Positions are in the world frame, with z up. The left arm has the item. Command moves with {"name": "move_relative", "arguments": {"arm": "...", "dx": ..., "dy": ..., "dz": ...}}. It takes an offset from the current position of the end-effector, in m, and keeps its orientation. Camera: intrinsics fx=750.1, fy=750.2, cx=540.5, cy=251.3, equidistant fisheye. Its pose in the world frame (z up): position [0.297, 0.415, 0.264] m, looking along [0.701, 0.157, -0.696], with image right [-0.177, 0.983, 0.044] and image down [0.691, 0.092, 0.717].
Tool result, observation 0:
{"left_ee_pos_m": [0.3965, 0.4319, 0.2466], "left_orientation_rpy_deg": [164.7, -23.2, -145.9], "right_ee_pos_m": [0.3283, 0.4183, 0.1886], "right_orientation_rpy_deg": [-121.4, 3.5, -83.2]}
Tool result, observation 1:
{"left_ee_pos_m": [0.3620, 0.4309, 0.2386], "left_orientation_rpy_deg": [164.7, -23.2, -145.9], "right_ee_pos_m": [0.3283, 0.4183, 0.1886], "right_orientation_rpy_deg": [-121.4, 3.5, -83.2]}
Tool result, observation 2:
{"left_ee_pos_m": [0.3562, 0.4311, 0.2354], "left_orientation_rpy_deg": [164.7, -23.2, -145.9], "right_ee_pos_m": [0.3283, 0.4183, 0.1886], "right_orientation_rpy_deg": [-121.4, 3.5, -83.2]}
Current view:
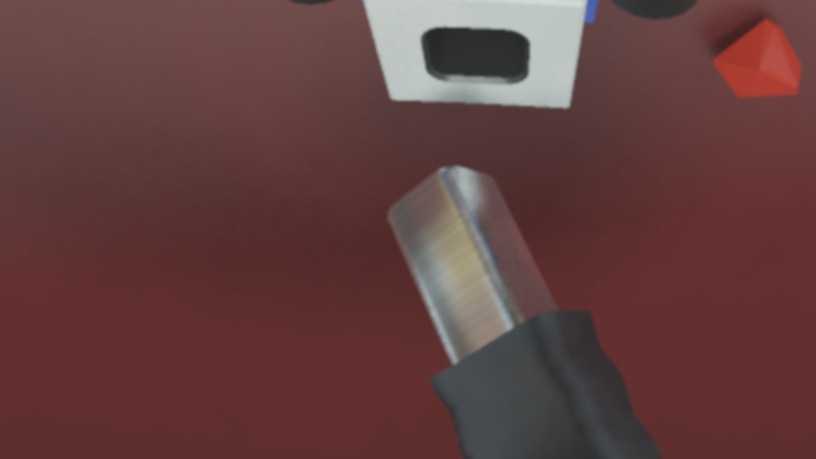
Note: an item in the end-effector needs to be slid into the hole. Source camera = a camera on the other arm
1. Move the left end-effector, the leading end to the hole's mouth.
{"name": "move_relative", "arguments": {"arm": "left", "dx": -0.0095, "dy": 0.0021, "dz": -0.0104}}

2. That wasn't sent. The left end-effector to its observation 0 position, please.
{"name": "move_relative", "arguments": {"arm": "left", "dx": 0.0403, "dy": 0.0008, "dz": 0.0112}}
